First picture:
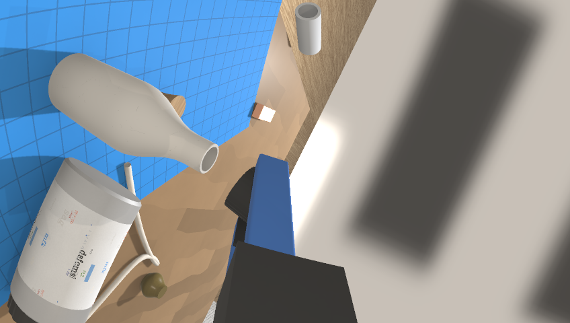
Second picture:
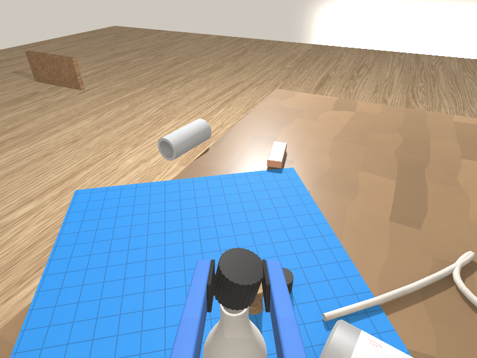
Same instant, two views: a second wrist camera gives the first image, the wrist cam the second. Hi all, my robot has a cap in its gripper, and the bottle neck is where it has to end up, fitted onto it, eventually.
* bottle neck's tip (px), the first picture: [209, 159]
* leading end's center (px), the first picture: [240, 186]
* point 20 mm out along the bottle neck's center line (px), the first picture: [249, 180]
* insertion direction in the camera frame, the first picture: [-0.88, -0.43, 0.21]
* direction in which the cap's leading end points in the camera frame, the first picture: [-0.80, -0.59, 0.14]
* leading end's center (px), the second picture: [234, 290]
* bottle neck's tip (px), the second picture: [234, 303]
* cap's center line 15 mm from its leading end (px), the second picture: [241, 267]
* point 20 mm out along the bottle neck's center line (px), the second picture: [234, 275]
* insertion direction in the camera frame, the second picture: [0.00, 0.83, 0.56]
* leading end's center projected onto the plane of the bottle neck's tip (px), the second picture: [234, 317]
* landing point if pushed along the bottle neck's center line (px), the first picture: [199, 164]

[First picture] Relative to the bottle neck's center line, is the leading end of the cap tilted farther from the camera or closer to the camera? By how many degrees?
closer, 6°

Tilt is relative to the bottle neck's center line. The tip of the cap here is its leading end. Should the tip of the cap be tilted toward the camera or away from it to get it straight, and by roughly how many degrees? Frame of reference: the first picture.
Away from the camera, 6°

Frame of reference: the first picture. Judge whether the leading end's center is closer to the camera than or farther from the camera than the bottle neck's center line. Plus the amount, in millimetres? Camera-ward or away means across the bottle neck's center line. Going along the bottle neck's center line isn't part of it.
closer, 6 mm

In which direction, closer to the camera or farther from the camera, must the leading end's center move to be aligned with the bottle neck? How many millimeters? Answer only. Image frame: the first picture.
farther, 6 mm

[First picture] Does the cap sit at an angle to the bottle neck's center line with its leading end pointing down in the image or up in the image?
up

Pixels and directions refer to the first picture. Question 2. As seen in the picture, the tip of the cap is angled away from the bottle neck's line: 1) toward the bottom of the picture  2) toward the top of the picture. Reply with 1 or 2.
2

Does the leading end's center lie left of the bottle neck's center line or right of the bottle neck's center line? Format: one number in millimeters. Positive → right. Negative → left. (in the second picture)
0
